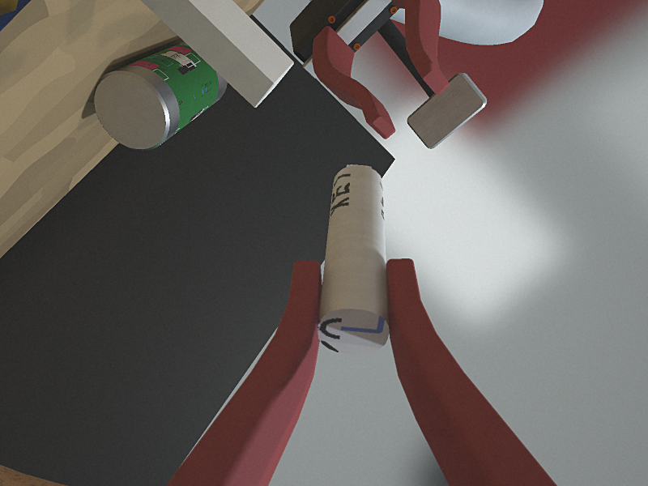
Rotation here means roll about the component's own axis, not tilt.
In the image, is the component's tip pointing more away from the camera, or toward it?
Away
